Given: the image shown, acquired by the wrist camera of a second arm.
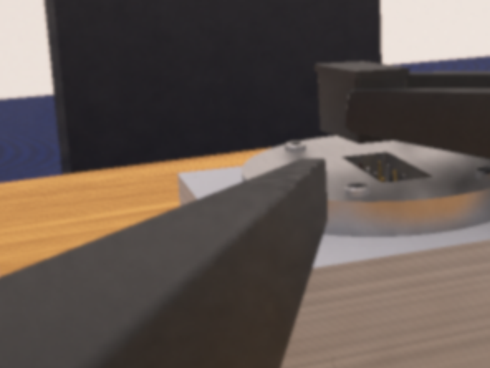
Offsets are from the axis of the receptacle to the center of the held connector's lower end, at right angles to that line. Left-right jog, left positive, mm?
-6.1 mm

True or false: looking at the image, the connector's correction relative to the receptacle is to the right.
True

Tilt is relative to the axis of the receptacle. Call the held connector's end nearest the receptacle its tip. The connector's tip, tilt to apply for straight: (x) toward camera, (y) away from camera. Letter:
y
